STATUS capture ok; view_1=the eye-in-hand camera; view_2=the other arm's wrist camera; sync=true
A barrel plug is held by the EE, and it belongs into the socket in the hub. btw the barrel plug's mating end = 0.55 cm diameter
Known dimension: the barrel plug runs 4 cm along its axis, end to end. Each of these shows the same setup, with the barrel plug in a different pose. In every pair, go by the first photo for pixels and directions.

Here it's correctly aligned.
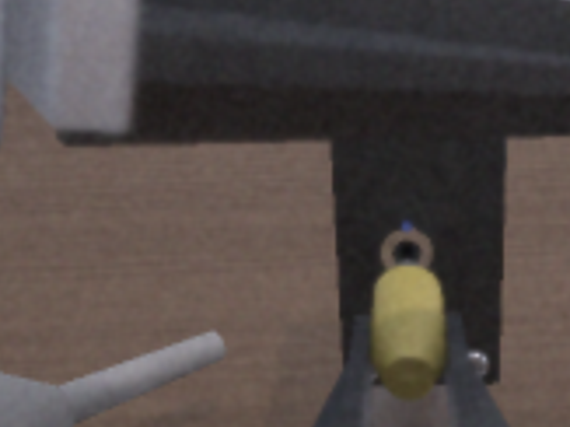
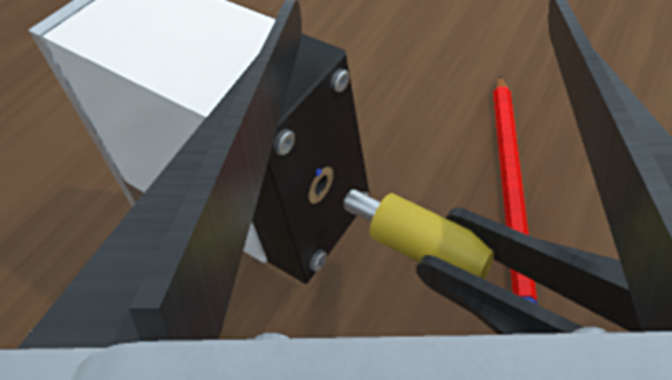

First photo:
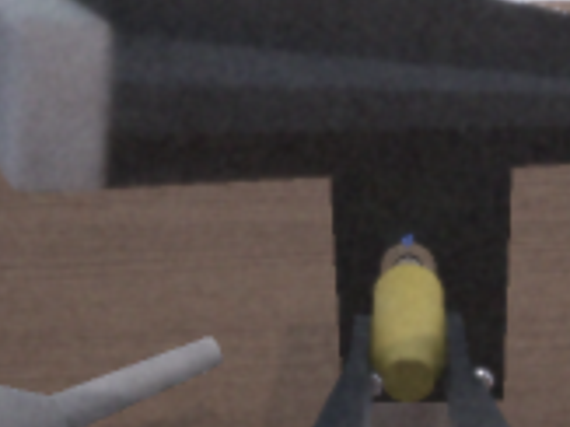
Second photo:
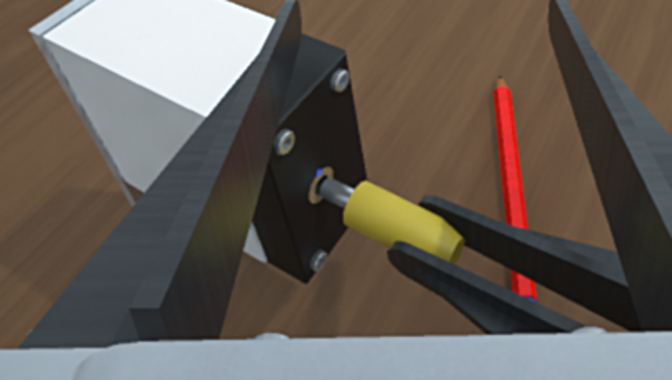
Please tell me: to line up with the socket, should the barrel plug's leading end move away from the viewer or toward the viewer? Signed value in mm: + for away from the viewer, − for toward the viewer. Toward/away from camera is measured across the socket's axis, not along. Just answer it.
0.1

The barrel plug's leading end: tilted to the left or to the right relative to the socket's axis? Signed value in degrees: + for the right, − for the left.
0

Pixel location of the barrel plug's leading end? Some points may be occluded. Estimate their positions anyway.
[408, 269]

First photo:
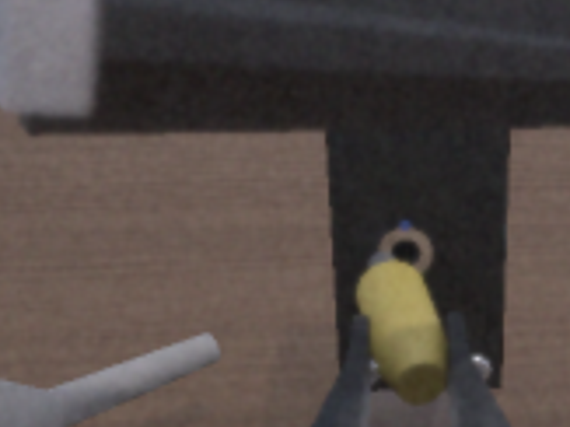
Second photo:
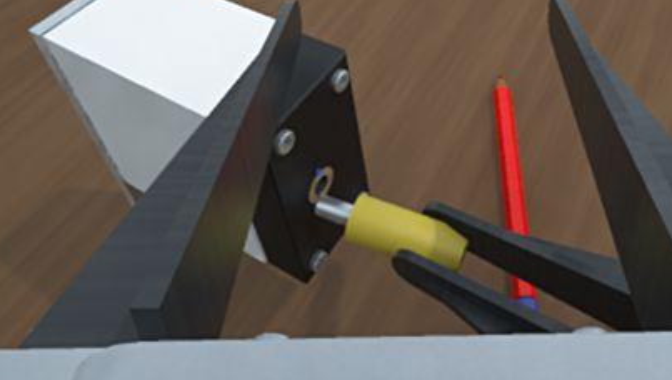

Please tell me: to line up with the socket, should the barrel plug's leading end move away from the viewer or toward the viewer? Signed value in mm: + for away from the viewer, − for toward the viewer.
-1.3

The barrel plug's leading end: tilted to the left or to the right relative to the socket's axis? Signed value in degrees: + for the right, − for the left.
-10

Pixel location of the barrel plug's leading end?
[381, 263]

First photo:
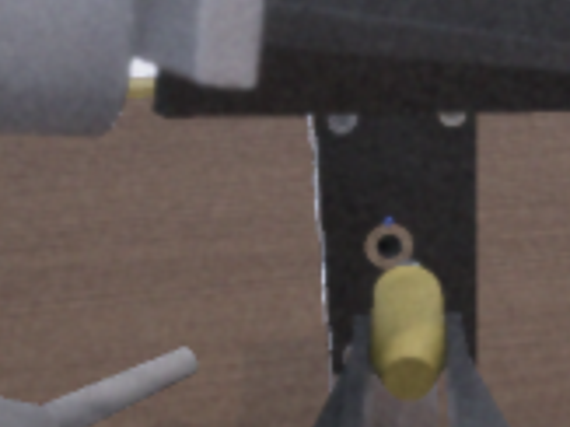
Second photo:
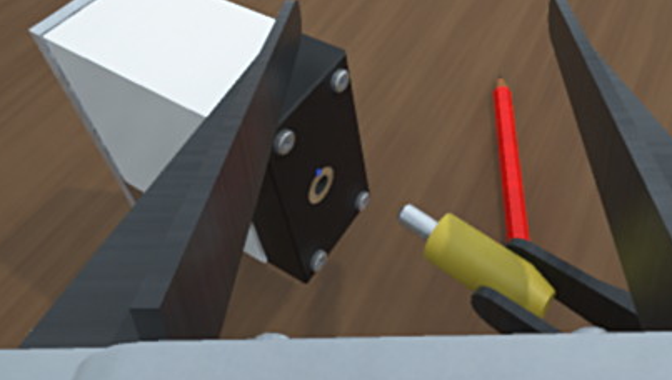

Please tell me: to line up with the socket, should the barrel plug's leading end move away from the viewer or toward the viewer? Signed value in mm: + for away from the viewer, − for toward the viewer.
3.7

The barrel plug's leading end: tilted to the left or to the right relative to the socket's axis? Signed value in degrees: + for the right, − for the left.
6

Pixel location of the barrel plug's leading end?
[407, 271]
